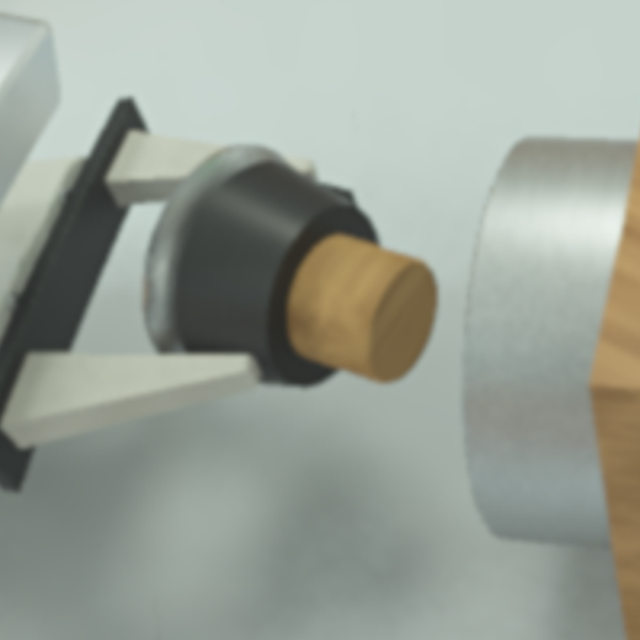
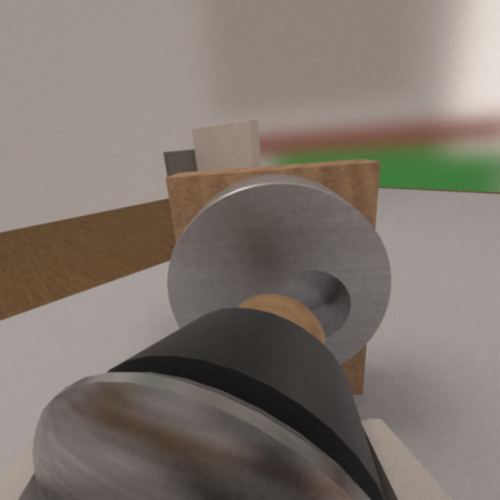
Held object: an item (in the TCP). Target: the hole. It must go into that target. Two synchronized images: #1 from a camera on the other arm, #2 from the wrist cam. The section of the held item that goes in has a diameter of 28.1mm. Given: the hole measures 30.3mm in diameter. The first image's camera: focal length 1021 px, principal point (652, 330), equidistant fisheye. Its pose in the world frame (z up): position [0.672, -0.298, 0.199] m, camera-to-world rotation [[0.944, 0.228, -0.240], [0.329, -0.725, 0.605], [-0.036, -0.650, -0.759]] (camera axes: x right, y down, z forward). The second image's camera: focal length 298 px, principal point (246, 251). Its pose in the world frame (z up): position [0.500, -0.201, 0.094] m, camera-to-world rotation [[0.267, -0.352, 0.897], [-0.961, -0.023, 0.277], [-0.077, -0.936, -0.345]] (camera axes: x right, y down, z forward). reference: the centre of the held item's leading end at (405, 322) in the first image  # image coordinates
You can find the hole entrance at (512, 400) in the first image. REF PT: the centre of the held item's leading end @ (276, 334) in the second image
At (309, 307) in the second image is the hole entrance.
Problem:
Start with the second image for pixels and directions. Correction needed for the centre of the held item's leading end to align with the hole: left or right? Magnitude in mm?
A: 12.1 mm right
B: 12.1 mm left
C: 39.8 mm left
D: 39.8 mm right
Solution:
A
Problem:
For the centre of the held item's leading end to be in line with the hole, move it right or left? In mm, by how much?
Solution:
12.1 mm right
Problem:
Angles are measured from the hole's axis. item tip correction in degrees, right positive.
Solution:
-15.5
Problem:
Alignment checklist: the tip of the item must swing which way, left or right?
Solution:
left
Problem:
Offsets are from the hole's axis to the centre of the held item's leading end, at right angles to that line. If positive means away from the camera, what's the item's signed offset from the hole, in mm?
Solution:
-8.3 mm
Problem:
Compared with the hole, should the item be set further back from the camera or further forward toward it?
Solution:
Further back
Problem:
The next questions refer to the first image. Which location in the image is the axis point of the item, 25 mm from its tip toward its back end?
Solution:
(313, 292)
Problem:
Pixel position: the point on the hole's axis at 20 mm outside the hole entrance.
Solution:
(419, 392)
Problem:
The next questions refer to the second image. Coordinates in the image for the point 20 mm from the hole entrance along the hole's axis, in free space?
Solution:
(318, 340)
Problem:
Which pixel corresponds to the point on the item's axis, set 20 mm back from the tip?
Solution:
(256, 385)
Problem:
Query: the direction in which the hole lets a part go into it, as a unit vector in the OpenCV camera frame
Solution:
[0.06, -0.35, 0.94]
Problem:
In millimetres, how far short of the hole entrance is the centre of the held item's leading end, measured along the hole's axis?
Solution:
25.4 mm
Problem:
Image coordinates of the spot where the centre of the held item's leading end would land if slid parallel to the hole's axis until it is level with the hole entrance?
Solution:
(274, 292)
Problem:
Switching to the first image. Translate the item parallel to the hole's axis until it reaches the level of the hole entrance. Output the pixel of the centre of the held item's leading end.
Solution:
(520, 331)
